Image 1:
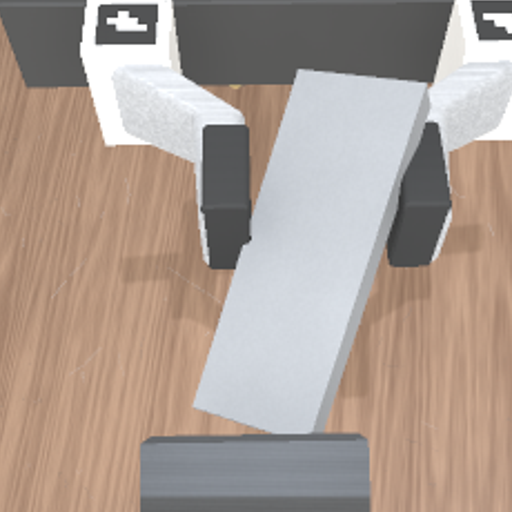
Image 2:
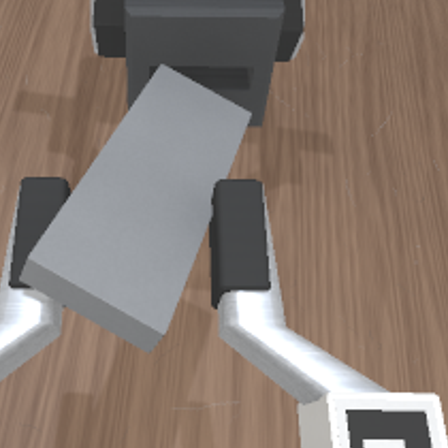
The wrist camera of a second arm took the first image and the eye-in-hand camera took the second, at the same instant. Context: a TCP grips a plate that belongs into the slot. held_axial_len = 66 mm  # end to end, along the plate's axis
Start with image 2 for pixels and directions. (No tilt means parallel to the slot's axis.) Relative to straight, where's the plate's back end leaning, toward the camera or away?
It's leaning toward the camera.
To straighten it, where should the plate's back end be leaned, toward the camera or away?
It should be leaned away from the camera.
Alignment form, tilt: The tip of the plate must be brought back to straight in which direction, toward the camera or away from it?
The tip must be brought back 12.2° toward the camera.
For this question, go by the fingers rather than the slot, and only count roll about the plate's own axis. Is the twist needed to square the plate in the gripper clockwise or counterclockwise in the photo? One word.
counterclockwise
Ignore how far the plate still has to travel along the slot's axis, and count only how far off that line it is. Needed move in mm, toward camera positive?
2 mm
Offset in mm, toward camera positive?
-2 mm
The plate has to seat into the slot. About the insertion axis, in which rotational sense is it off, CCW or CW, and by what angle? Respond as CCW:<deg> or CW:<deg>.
CW:20.0
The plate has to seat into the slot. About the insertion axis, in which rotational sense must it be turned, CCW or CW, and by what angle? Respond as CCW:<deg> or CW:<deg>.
CCW:20.0
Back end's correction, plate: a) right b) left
a
